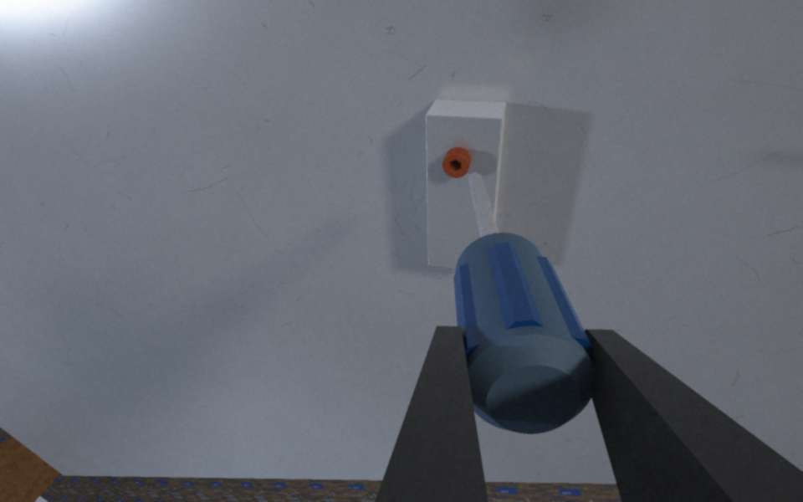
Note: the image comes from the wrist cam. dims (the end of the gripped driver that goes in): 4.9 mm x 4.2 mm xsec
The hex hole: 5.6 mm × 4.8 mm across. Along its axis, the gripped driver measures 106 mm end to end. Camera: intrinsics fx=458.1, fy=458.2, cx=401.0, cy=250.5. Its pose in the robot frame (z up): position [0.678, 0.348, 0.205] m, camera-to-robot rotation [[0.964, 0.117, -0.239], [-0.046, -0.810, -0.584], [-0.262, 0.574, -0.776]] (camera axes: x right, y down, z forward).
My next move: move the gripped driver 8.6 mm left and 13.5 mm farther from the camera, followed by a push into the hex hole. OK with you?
Not yet. Swing the gripped driver's back end 8.8° left and 12.3° farther from the camera, pivoting on its tip. Then make that move, and slide it straight in.
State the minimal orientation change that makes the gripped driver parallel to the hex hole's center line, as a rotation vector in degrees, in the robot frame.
[9, -12, 0]
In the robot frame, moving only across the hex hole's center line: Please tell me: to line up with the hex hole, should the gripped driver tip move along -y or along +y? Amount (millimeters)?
10.6 mm -y
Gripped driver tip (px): [474, 178]
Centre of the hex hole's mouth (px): [455, 166]
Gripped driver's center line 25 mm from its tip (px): [481, 203]
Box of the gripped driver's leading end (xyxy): [468, 171, 481, 184]
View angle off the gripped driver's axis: 18.3°
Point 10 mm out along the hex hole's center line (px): [451, 176]
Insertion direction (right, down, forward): [0.26, -0.57, 0.78]
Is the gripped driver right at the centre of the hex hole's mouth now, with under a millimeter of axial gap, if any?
No
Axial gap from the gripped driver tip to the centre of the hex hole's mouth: 30.4 mm
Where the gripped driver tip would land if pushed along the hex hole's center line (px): [485, 144]
